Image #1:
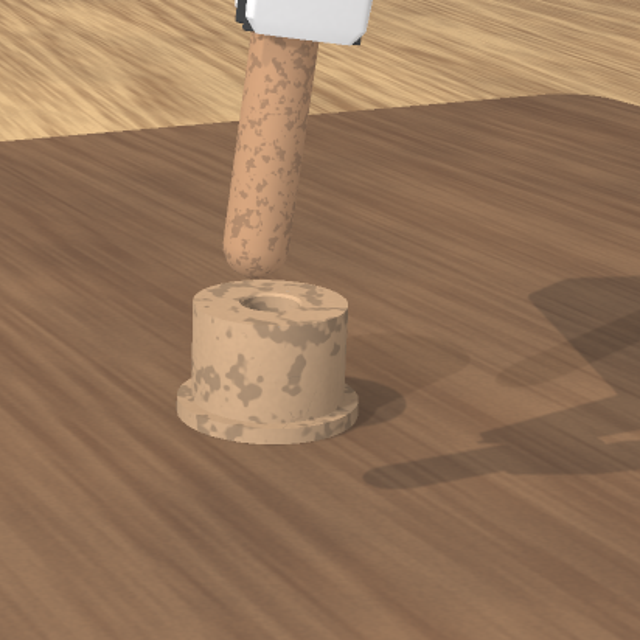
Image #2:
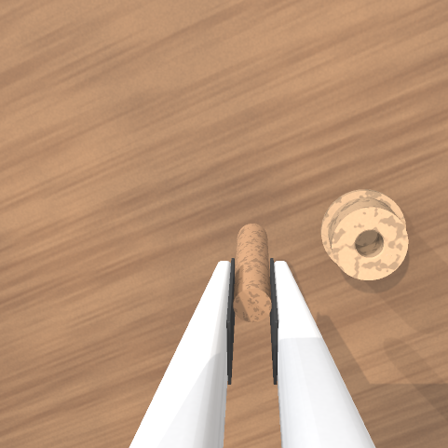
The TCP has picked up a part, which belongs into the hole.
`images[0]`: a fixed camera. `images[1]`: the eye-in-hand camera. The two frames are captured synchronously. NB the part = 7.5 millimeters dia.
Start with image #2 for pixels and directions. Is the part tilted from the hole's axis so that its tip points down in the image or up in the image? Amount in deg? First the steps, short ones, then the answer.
Tip at (252, 233)
30 mm back along its center line: (252, 285)
If it were straight, that would be at (245, 269)
The difference has a component of 15.5 px down in the image
At about 4.53 px/mm, that's 15.5 / 4.53 = 3.4 mm
Its tail end leans asin(3.4 / 30) = 7° that way, so its tip points up in the image
Final answer: up, 7°
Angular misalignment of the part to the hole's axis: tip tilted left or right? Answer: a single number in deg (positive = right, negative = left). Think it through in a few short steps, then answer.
Tip at (252, 233)
30 mm back along its center line: (252, 285)
If it were straight, that would be at (245, 269)
The difference has a component of 6.5 px right
At about 4.78 px/mm, that's 6.5 / 4.78 = 1.4 mm
Its tail end leans asin(1.4 / 30) = 3° that way, so its tip points left
Final answer: -3
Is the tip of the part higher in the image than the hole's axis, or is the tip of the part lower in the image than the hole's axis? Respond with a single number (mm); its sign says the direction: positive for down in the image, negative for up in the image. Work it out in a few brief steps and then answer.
Tip at (252, 233), hole at (369, 244)
Gap along the axis ≈ 12.8 mm
Pushed straight in, it lands at (254, 221)
Its miss has a component of 21.9 px up in the image
Scale that way ≈ 3.53 px/mm
Offset = 21.9 / 3.53 = 6.2 mm
Final answer: -6.2
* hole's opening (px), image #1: (270, 302)
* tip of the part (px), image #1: (251, 277)
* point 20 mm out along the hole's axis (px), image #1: (275, 154)
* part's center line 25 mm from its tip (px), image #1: (282, 56)
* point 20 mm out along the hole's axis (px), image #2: (381, 266)
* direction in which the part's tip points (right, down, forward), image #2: [0.00, -0.41, 0.91]
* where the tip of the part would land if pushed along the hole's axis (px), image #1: (248, 382)
